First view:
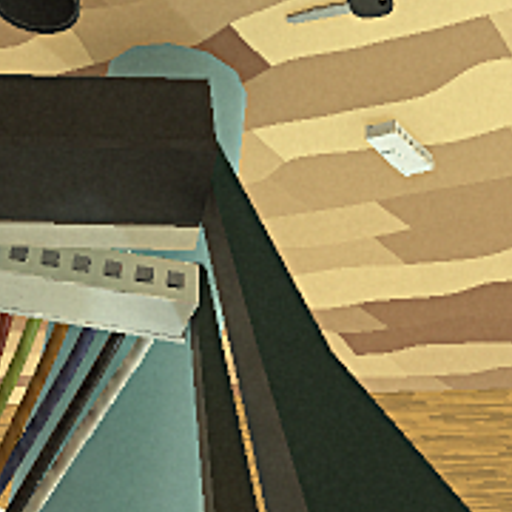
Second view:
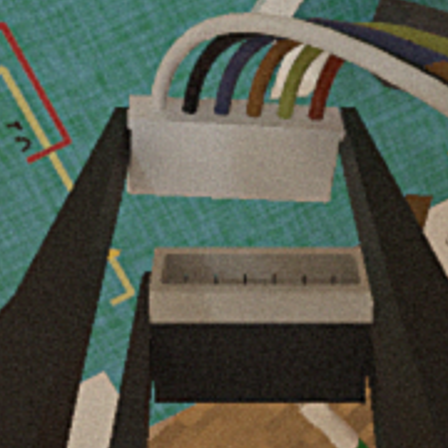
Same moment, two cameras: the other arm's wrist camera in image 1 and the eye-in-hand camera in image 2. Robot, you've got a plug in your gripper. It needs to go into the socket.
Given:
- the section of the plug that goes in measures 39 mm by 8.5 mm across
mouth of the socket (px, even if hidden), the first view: (64, 212)
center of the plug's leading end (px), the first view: (97, 266)
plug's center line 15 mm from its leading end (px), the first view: (85, 302)
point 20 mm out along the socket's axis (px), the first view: (63, 268)
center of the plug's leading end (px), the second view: (227, 185)
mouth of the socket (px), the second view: (259, 268)
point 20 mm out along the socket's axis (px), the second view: (260, 185)
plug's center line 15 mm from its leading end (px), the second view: (236, 118)
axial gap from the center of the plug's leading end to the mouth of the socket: 20 mm
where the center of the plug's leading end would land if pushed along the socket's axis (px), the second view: (228, 267)
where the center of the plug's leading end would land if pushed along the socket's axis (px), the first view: (101, 211)
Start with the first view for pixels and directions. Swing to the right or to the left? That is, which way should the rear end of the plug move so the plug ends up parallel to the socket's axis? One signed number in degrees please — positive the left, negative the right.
-7
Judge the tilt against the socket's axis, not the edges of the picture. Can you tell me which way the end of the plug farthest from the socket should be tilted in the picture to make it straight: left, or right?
Right
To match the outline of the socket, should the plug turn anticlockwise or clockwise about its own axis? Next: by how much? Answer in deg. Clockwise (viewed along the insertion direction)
clockwise, 6°
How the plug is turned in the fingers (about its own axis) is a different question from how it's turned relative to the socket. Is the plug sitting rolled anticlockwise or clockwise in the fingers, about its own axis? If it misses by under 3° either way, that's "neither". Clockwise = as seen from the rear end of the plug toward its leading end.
anticlockwise
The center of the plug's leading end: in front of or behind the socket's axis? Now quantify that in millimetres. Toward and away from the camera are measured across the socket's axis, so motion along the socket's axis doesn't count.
behind, 1 mm
